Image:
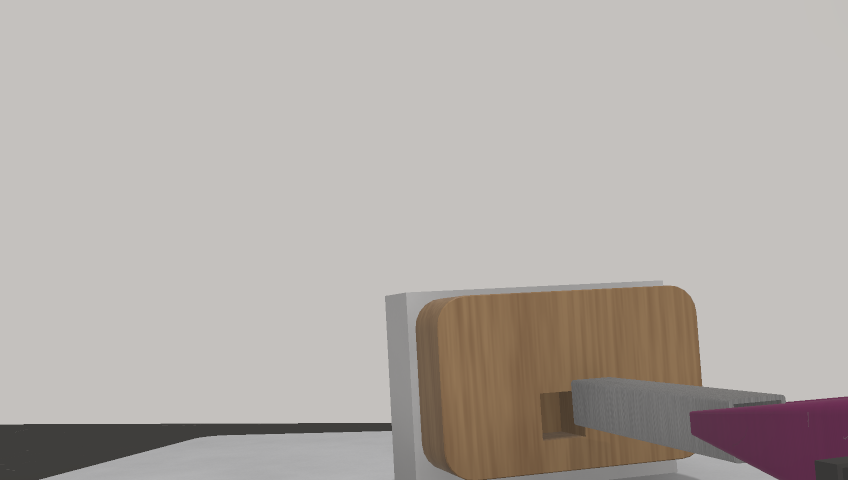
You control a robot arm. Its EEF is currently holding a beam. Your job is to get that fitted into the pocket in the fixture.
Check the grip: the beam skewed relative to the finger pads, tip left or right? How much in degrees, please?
3 degrees right
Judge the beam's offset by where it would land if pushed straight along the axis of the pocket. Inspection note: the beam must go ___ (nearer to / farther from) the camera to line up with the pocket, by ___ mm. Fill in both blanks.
Nearer to, 8.1 mm
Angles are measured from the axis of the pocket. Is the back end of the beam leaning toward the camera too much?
Yes
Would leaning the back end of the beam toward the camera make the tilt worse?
Yes
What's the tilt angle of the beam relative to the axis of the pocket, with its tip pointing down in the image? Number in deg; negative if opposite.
-1
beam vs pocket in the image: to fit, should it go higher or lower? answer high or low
low
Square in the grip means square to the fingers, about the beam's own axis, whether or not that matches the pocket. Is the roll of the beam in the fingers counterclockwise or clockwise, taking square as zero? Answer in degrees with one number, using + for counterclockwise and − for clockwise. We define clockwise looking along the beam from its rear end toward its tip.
0
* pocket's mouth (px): [562, 415]
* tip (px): [593, 400]
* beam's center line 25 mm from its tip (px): [624, 406]
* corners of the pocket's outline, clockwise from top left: [539, 393], [582, 390], [585, 436], [542, 441]
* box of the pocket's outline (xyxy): [539, 390, 585, 441]
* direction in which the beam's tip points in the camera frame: [-0.22, 0.09, 0.97]
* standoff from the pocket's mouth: 4.8 mm
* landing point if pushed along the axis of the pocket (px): [587, 400]
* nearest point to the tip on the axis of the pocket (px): [568, 416]
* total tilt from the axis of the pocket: 3 degrees
